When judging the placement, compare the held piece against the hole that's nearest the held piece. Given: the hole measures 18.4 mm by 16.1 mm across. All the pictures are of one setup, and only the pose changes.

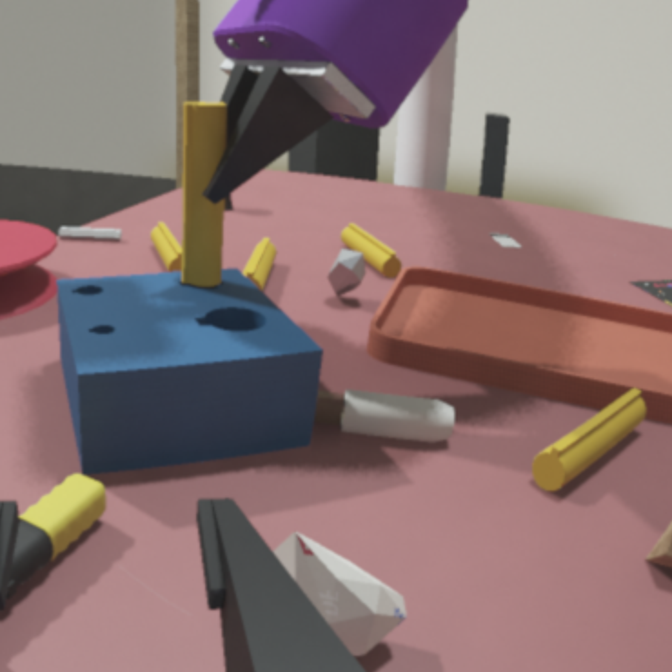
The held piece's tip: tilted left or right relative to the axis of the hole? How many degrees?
0 deg

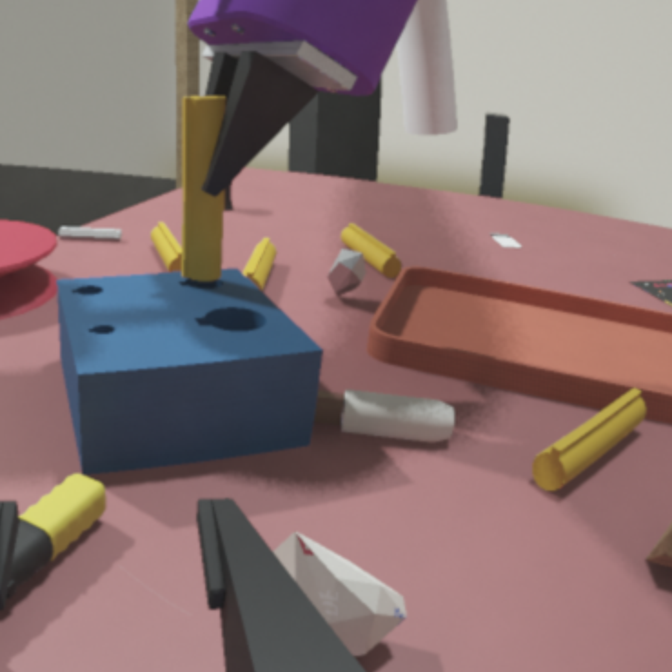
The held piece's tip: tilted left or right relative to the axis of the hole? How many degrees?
0 deg

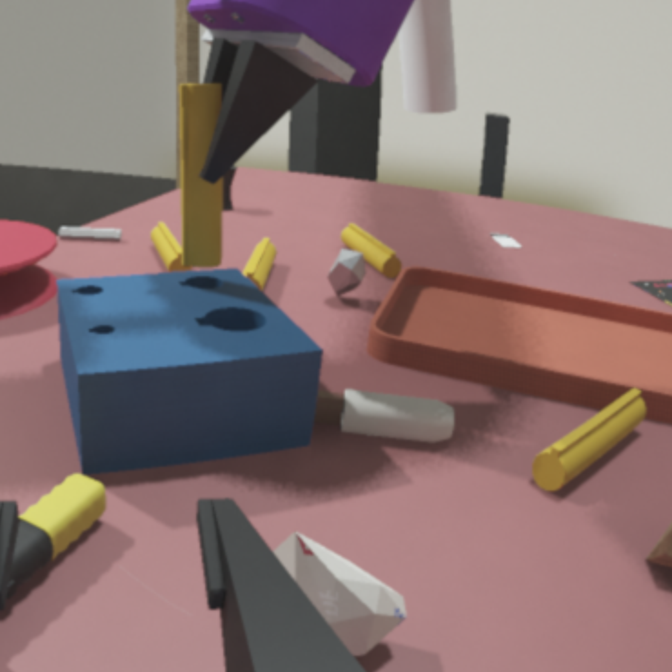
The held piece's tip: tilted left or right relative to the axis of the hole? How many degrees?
right, 1 deg
